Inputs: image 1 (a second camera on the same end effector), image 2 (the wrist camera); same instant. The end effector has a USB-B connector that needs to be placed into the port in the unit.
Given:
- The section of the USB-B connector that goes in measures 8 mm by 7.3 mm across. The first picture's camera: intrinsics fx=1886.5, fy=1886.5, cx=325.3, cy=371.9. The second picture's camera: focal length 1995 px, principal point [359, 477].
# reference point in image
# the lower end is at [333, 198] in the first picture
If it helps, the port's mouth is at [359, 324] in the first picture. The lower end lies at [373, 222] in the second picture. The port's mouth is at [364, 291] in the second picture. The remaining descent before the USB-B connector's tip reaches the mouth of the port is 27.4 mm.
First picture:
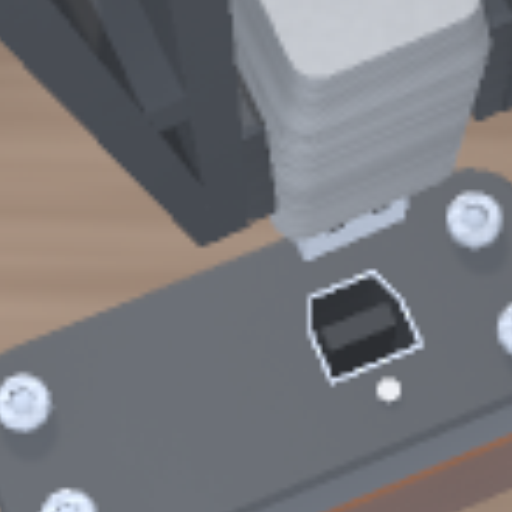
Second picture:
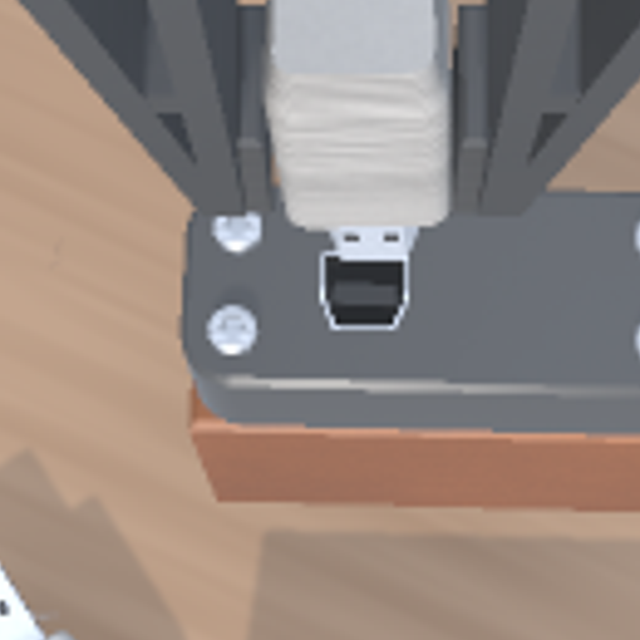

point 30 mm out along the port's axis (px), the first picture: [368, 214]
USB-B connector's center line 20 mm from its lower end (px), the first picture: [345, 98]
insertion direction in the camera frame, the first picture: [-0.01, 0.24, 0.97]
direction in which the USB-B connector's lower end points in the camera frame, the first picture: [-0.03, 0.23, 0.97]
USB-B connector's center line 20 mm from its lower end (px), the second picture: [364, 125]
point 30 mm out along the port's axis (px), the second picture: [357, 178]
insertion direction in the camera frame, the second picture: [0.02, 0.24, 0.97]
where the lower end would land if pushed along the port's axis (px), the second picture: [378, 319]
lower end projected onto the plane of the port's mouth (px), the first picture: [330, 300]
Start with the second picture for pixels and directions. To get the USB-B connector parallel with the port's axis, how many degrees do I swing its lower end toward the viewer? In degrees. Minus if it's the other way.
-1
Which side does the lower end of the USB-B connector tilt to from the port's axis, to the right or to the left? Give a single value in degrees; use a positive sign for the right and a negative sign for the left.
1
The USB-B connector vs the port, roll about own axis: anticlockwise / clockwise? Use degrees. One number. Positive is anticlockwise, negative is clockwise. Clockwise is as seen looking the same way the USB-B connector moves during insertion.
2
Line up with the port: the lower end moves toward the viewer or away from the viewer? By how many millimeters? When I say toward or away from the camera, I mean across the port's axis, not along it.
away, 3.1 mm
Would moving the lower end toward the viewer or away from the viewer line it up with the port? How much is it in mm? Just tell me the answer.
away, 3.1 mm
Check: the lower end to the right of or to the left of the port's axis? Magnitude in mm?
right, 1.2 mm
